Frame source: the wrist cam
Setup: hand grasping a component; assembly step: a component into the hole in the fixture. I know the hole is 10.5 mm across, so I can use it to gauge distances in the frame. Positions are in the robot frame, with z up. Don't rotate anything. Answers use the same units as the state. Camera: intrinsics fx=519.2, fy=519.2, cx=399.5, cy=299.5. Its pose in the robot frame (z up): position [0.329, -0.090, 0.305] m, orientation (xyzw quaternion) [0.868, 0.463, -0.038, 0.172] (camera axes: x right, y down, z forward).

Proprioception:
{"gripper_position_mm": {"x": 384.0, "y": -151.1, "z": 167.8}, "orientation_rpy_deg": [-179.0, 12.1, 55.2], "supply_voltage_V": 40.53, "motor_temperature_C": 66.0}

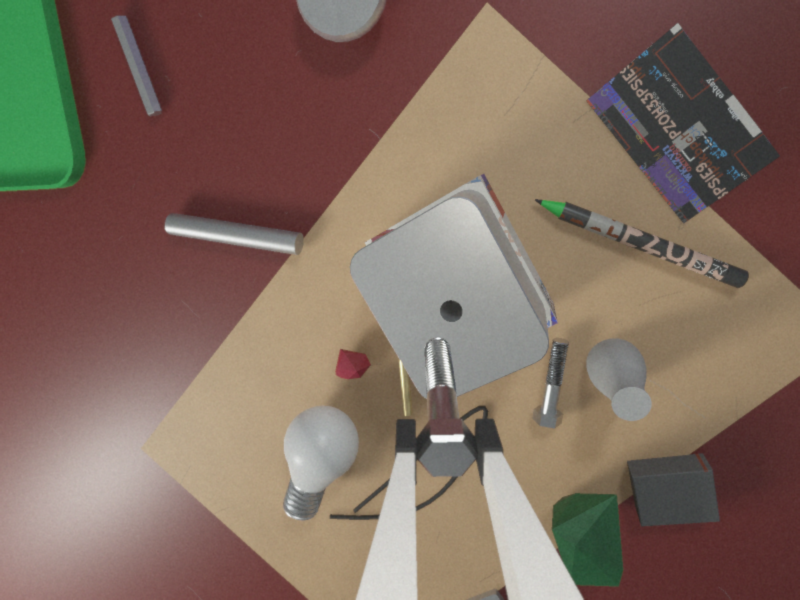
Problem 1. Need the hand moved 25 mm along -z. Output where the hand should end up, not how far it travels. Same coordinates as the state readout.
{"x": 384.0, "y": -151.1, "z": 142.8}

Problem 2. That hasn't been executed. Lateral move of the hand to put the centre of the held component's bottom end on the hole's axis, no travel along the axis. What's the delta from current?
{"x": -0.7, "y": -0.9, "z": 0.0}
